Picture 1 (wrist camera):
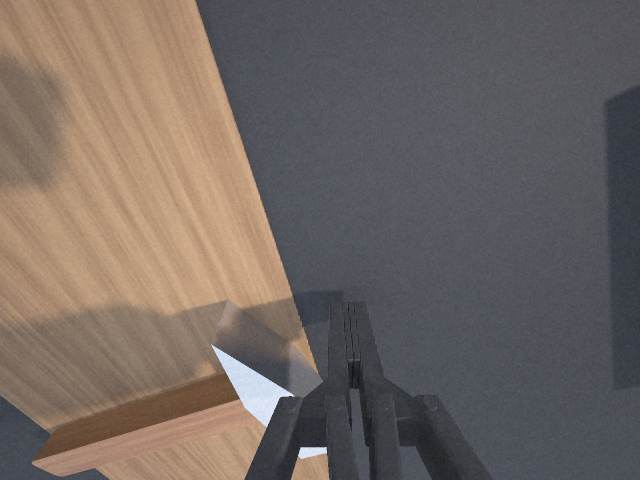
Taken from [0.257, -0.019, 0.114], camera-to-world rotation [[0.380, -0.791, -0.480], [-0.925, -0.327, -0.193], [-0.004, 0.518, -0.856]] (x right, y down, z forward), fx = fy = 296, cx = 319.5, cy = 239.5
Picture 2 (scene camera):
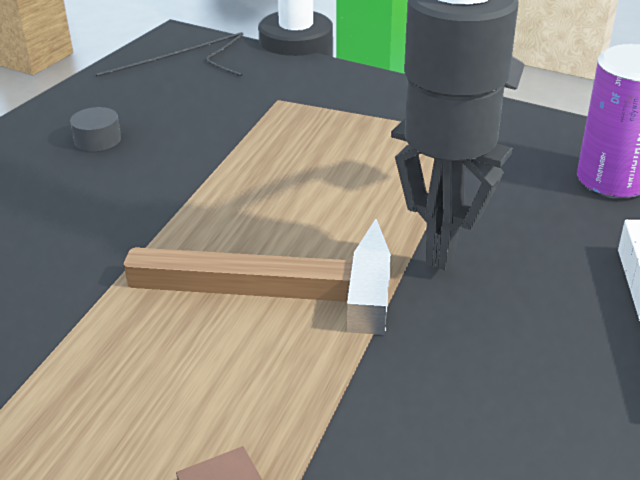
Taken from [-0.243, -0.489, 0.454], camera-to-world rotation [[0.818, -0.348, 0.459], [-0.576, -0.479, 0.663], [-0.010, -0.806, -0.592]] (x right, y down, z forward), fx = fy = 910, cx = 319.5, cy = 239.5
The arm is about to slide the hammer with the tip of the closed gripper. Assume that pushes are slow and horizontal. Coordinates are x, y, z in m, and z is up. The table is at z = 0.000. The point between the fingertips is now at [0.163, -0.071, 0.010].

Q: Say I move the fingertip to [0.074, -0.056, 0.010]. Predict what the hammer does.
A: It slides along with almost no turn.
